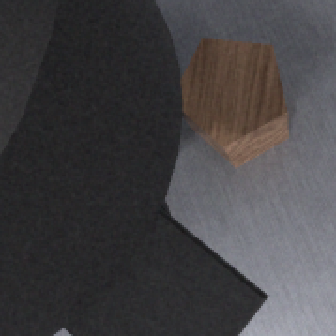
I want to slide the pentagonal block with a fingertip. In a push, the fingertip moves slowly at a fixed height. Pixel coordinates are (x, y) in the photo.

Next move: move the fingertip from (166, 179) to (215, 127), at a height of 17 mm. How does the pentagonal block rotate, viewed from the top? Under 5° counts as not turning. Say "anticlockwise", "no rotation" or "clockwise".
no rotation
